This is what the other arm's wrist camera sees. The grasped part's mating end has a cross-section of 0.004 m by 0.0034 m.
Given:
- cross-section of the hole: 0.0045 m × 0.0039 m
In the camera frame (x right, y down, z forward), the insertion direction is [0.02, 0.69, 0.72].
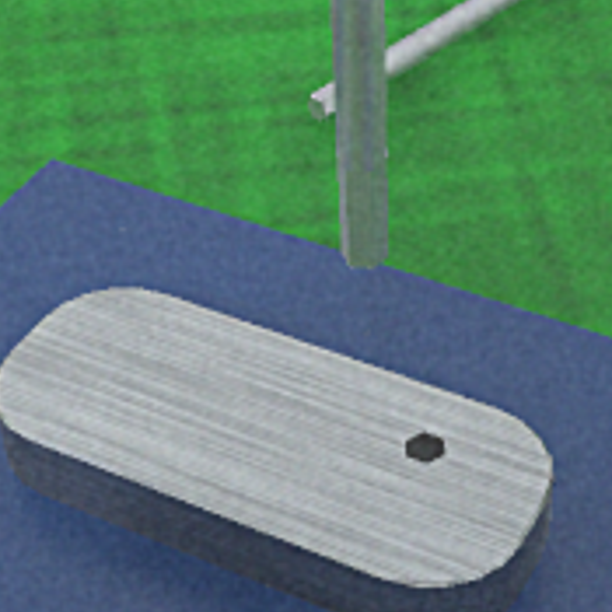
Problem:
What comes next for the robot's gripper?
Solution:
Turn the grasped part 16.7° clockwise, as seen from its back end. Move the grasped part 5.4 mm right and 6.5 mm farther from the camera. Then guide it straight in.
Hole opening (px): [425, 447]
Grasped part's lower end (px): [364, 256]
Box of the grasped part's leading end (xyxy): [342, 242, 387, 270]
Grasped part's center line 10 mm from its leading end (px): [362, 157]
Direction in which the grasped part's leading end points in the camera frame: [0.03, 0.69, 0.73]
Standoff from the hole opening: 29.5 mm
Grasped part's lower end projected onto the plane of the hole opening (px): [369, 496]
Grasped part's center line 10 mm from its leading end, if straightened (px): [362, 156]
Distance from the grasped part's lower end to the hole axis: 8.5 mm
